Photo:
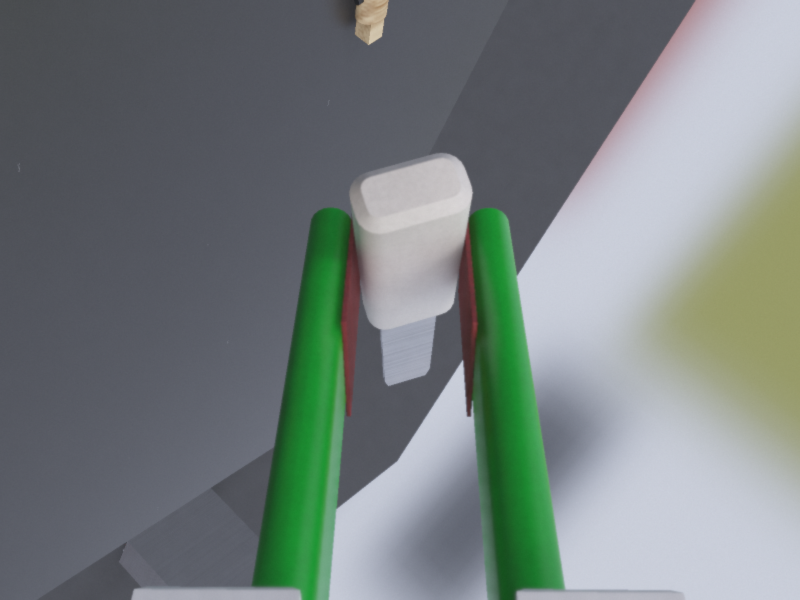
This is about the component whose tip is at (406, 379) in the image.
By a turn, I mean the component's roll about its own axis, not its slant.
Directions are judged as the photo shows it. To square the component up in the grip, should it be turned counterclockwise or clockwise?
Clockwise
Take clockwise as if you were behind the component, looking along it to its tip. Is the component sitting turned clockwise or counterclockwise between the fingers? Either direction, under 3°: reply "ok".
Counterclockwise
